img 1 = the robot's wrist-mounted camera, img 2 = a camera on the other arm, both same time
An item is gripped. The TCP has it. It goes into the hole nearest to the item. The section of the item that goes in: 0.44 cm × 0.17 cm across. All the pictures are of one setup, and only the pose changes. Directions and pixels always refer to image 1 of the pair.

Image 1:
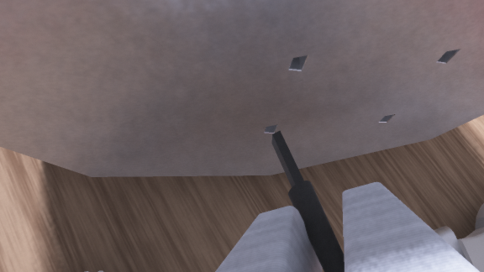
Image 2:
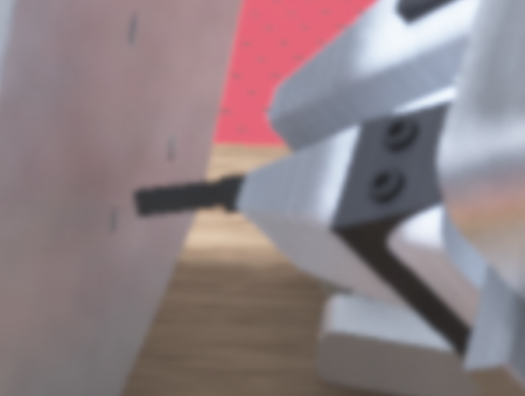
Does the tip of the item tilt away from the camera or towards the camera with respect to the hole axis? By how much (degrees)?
Away, 14 degrees
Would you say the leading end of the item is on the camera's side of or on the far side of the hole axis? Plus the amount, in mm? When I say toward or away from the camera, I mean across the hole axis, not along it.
Camera's side, 3.1 mm
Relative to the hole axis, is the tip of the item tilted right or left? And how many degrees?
Left, 14 degrees
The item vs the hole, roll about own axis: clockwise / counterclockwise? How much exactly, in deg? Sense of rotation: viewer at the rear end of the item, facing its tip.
Counterclockwise, 3 degrees
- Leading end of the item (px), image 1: (275, 137)
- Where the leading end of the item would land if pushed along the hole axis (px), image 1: (273, 124)
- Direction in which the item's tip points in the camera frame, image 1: [-0.42, -0.65, 0.63]

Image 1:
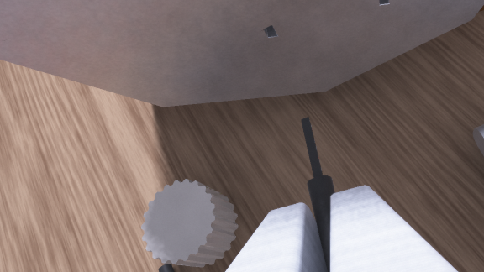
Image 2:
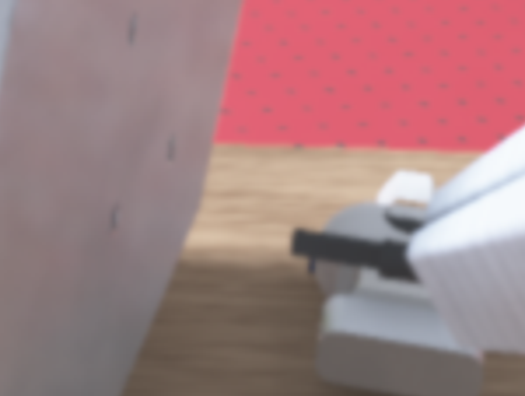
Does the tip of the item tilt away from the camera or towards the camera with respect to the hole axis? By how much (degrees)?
Away, 3 degrees
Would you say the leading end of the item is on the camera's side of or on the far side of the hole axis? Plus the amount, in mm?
Camera's side, 1.7 mm
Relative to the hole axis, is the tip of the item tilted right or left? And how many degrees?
Left, 1 degree
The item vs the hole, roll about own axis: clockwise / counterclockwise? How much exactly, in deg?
Clockwise, 7 degrees
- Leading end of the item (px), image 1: (305, 121)
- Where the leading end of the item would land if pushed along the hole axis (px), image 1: (286, 25)
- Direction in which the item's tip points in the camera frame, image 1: [-0.21, -0.79, 0.57]
